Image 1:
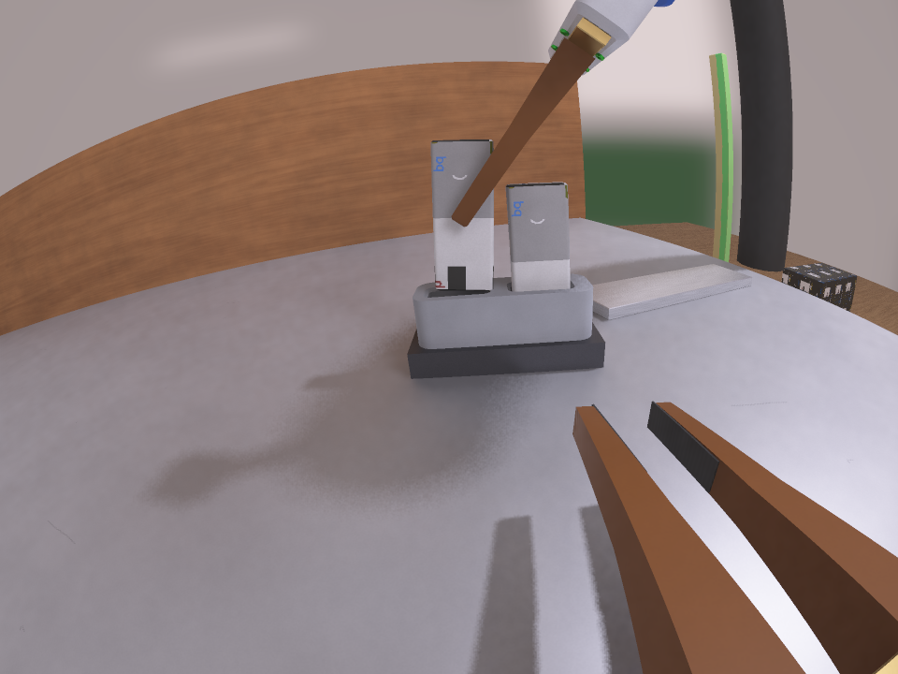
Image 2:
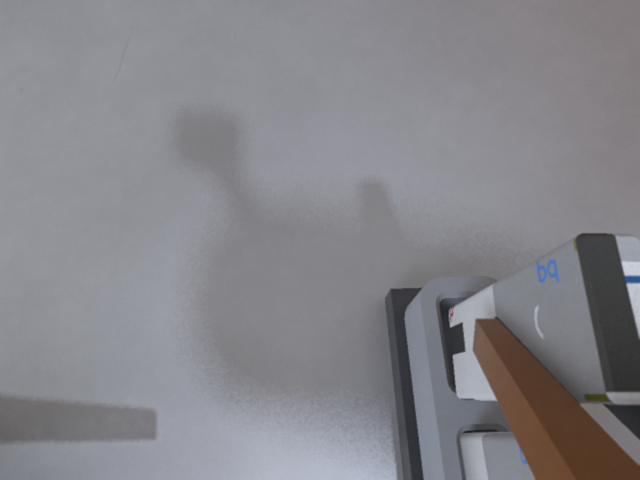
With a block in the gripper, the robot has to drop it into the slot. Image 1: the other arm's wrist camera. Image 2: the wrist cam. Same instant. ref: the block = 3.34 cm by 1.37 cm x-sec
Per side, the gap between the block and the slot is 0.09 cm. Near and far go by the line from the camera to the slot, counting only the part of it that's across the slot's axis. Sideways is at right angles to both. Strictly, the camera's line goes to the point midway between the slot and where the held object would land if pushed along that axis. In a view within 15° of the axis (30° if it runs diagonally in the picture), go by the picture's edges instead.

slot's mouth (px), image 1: (457, 290)
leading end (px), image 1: (464, 287)
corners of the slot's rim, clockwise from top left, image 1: (429, 288), (487, 284), (487, 292), (426, 296)
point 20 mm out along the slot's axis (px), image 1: (454, 257)
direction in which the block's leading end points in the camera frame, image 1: [0.02, 0.91, 0.41]
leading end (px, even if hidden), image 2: (469, 352)
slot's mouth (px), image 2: (466, 340)
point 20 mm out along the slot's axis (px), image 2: (486, 329)
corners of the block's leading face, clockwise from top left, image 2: (450, 310), (480, 310), (490, 396), (458, 396)
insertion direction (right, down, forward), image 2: [-0.03, 0.40, 0.92]
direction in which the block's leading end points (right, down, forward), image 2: [-0.04, 0.33, 0.94]
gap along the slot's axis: 1.3 mm
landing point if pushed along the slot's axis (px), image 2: (468, 352)
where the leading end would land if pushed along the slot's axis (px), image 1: (465, 289)
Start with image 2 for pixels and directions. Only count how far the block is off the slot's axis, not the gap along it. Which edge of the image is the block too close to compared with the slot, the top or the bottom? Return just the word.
bottom
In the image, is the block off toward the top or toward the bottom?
Bottom
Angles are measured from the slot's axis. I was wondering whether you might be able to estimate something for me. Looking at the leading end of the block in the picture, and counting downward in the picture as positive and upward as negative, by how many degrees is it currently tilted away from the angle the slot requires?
-4°
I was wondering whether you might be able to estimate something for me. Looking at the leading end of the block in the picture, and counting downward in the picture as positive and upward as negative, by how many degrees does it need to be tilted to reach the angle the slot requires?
+4°
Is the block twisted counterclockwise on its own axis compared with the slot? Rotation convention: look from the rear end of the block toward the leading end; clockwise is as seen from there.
no
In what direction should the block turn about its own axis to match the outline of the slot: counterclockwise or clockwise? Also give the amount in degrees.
2 degrees counterclockwise
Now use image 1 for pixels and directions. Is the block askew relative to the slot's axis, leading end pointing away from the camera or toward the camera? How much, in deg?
0 degrees
